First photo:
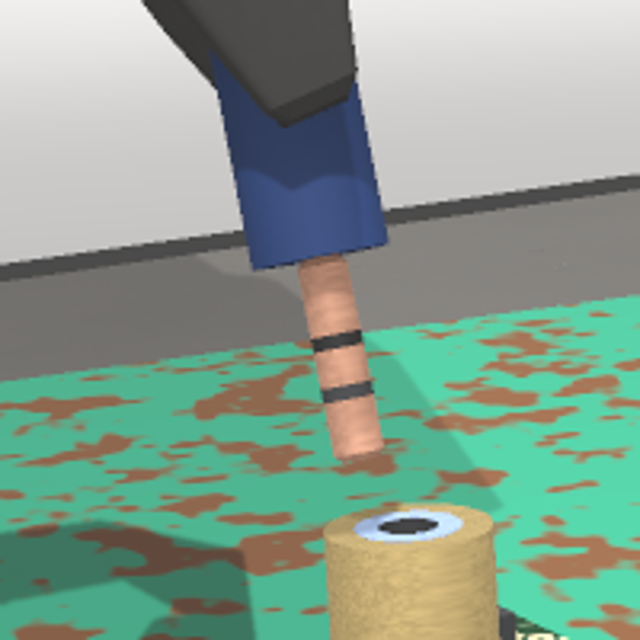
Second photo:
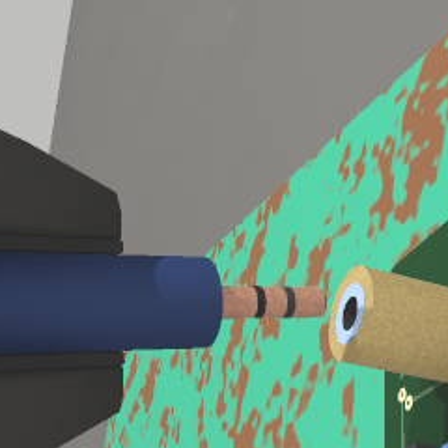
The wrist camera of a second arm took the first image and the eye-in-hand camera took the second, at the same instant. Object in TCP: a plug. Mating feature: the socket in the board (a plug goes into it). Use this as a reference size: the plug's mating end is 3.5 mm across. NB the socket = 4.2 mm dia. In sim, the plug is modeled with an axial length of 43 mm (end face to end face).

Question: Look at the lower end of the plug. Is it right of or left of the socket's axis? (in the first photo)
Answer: Left
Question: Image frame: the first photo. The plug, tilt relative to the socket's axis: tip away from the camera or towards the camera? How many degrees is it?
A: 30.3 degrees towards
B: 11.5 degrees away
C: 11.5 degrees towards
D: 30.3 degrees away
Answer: C
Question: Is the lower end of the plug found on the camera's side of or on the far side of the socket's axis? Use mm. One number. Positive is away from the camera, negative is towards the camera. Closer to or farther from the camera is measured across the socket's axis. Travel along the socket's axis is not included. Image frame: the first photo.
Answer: -0.6
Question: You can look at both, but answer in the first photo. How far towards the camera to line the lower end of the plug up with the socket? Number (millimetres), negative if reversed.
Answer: -0.6
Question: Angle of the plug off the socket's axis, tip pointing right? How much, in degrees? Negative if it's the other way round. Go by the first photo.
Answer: 7.7
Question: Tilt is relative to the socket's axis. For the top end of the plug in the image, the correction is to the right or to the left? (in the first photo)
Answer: right
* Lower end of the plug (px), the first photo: (360, 459)
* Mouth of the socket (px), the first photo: (408, 526)
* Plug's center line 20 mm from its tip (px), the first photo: (303, 171)
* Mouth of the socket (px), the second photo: (350, 313)
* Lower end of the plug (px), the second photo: (321, 302)
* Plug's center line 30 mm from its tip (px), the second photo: (44, 302)
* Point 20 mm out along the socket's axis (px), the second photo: (183, 276)
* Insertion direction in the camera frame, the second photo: [0.84, 0.19, 0.50]
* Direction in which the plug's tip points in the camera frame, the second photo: [0.80, -0.02, 0.61]
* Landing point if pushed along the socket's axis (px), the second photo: (361, 311)
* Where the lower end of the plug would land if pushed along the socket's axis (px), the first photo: (365, 531)
